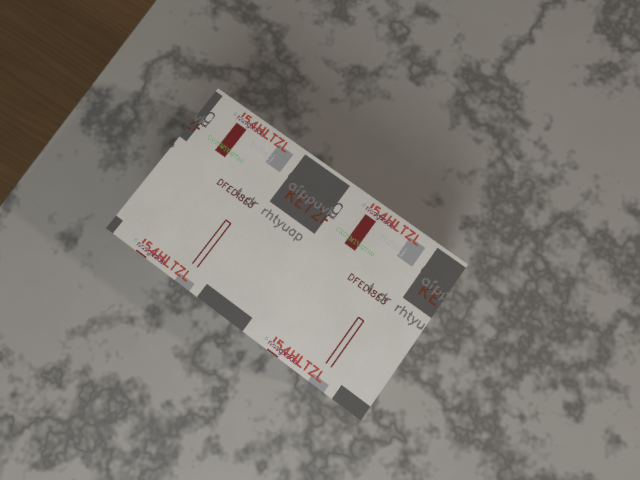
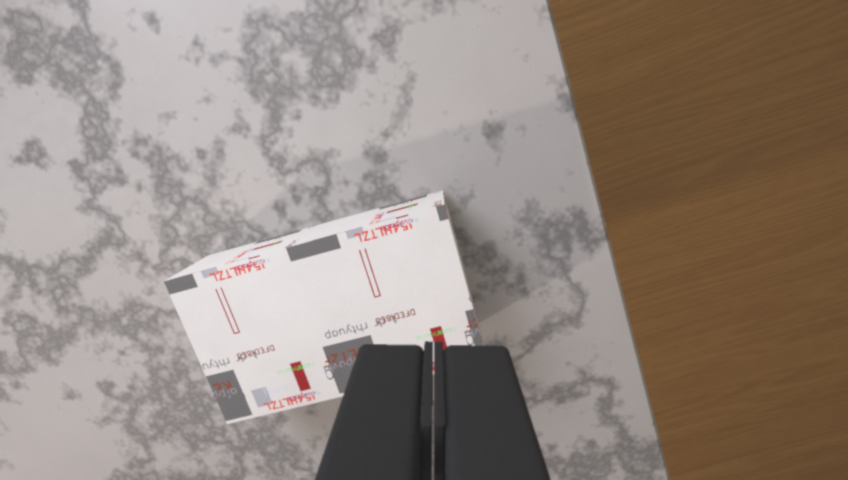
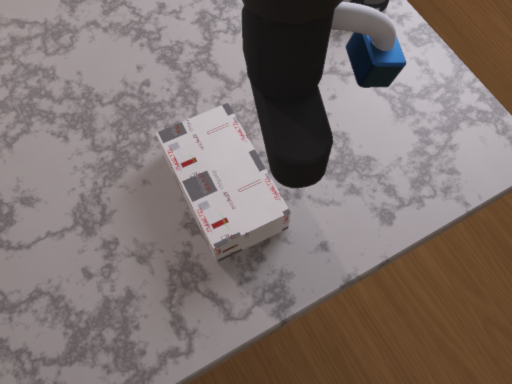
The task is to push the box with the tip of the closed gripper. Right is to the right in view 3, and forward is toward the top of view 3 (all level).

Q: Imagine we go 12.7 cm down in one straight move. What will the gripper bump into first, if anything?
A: The box
